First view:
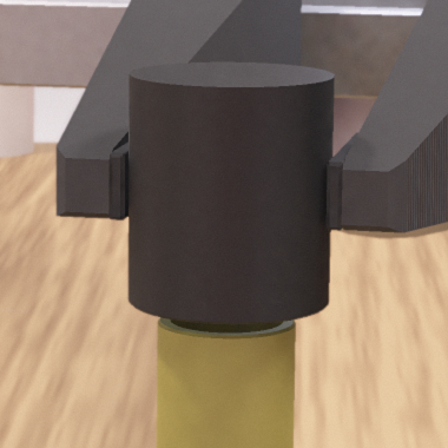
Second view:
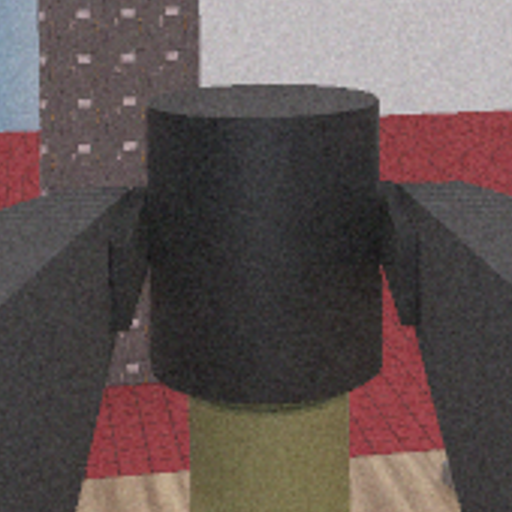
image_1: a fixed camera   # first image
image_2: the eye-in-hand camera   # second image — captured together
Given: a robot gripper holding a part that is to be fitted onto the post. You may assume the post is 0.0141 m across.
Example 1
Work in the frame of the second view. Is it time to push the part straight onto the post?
Yes. It's lined up and straight, so slide it straight on.
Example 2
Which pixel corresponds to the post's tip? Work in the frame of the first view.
(226, 320)
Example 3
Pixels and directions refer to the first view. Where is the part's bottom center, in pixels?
(228, 302)
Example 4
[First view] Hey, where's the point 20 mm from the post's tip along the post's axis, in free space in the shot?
(229, 124)
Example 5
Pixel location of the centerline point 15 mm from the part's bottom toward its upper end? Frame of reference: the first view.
(230, 156)
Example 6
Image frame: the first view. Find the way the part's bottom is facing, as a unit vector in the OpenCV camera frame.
[-0.01, 0.98, 0.21]
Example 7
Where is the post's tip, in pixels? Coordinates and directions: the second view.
(268, 384)
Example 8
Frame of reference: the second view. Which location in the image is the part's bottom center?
(266, 364)
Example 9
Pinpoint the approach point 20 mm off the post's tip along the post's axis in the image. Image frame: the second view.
(264, 156)
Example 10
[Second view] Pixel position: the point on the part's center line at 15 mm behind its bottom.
(263, 193)
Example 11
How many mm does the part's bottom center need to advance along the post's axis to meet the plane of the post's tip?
1.8 mm
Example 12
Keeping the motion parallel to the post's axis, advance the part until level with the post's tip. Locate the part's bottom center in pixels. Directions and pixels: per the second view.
(267, 384)
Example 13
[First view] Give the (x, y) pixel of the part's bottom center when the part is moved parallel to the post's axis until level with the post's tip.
(228, 319)
